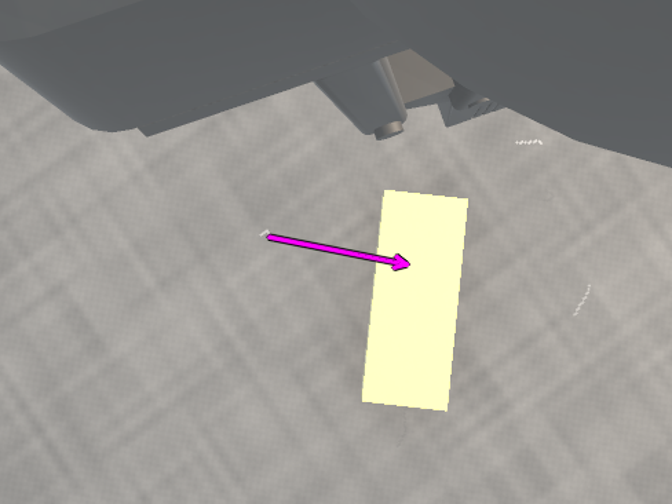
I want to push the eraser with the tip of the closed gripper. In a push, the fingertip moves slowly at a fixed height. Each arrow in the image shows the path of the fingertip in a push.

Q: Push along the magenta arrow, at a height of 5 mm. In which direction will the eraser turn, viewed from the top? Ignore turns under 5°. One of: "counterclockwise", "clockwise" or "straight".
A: clockwise
